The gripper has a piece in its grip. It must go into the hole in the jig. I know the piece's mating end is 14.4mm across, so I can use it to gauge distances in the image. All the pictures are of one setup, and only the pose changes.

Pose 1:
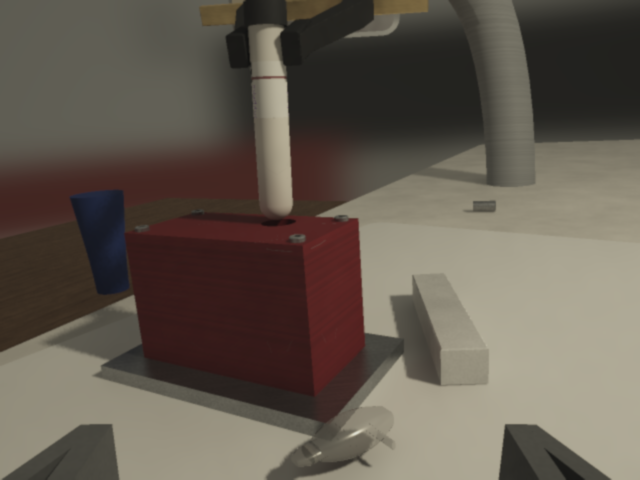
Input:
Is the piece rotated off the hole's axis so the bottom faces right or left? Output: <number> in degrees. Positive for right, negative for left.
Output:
-2

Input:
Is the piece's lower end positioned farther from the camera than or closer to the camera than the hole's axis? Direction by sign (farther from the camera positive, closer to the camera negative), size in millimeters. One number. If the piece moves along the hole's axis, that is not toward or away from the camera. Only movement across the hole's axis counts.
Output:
+3

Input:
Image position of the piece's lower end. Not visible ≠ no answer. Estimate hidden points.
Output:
x=276, y=219

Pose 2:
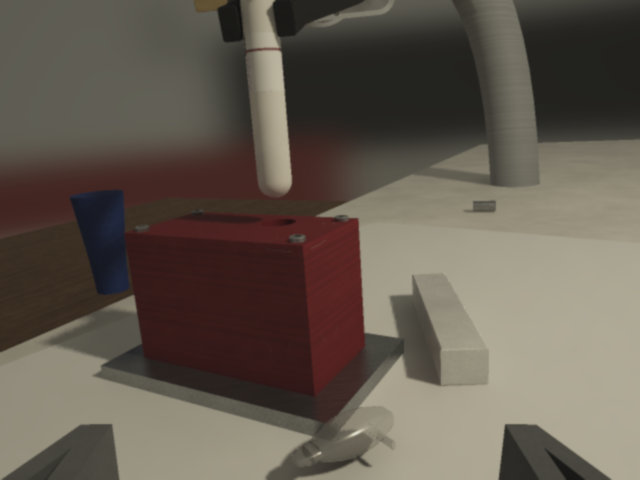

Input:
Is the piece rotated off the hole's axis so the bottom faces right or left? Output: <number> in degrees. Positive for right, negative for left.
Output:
0

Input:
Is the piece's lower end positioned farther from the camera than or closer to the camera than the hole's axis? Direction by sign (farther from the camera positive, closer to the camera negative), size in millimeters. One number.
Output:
0

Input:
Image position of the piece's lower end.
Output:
x=276, y=197

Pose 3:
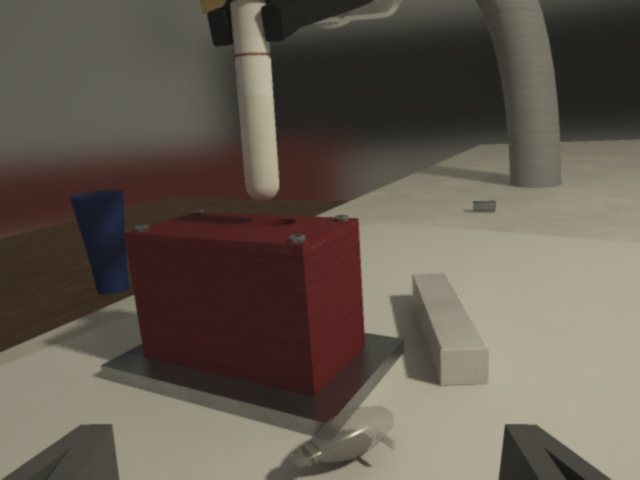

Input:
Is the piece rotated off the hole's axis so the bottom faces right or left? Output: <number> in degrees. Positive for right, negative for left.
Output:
-1

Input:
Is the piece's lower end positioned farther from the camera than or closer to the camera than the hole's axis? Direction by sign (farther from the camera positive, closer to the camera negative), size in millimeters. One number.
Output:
+1

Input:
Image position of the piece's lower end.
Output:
x=263, y=200

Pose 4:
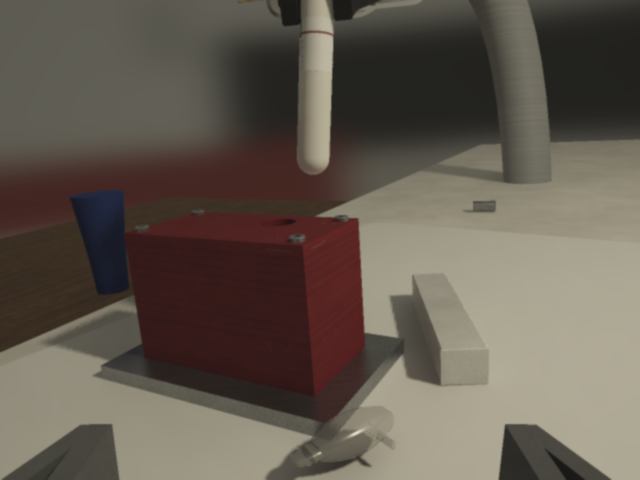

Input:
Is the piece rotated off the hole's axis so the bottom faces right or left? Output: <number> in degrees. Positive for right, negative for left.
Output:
-6

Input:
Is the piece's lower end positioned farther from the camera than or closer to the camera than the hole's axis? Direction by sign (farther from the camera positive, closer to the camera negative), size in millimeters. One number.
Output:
+11

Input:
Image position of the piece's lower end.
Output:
x=312, y=174

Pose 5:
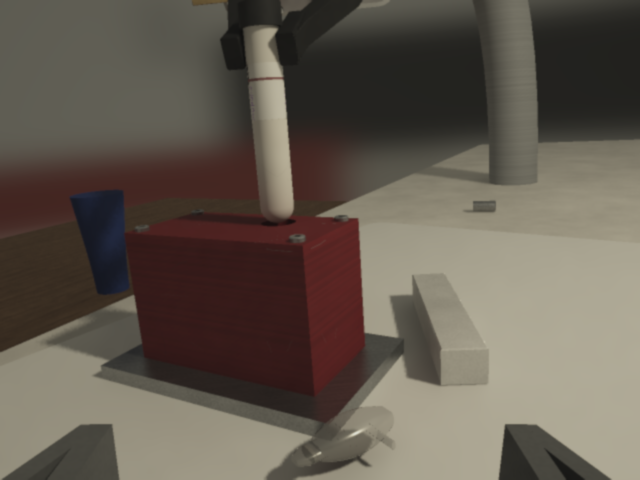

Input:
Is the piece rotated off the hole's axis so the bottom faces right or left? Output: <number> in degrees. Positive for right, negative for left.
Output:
0

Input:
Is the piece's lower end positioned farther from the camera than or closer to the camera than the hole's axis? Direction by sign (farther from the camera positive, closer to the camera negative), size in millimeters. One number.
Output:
0

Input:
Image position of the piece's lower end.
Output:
x=278, y=222

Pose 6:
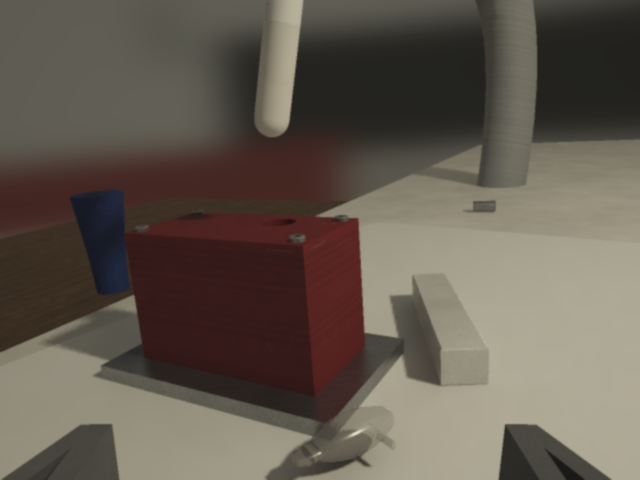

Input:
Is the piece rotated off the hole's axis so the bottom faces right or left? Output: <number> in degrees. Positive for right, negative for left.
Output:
-11

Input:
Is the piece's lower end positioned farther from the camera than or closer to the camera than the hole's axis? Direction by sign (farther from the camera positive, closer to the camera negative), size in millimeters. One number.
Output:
-2

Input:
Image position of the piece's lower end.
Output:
x=269, y=136

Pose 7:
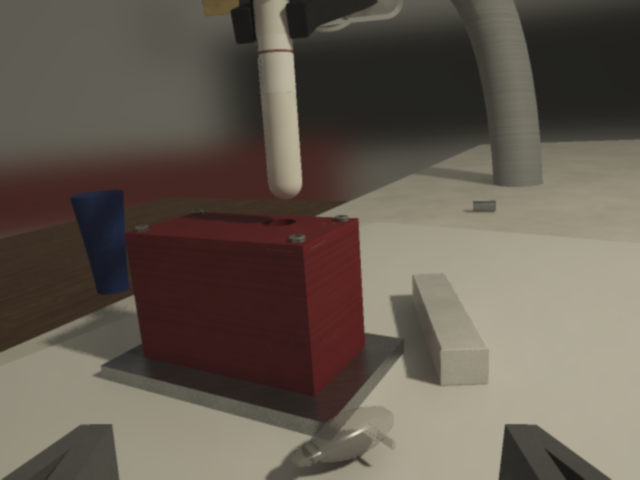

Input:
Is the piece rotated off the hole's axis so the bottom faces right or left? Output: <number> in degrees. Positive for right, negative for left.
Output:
-1

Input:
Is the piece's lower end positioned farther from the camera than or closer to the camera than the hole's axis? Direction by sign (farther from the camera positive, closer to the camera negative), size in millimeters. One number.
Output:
-1

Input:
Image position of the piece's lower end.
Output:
x=286, y=198
